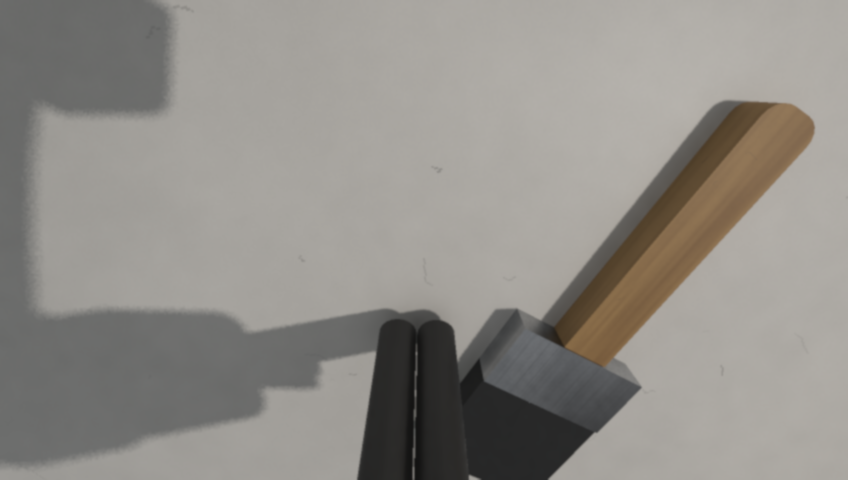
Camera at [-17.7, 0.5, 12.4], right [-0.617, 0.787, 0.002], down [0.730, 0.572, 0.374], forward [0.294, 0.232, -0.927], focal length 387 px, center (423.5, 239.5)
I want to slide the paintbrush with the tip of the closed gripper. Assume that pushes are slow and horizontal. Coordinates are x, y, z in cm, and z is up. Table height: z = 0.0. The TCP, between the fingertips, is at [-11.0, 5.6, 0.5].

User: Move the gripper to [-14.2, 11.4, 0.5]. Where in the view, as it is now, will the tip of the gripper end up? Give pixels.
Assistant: [591, 354]

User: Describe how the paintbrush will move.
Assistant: It slides along with almost no turn.

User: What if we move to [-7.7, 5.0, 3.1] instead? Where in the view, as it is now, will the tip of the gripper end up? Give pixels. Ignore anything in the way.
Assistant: [342, 436]

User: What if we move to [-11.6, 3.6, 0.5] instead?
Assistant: [385, 291]
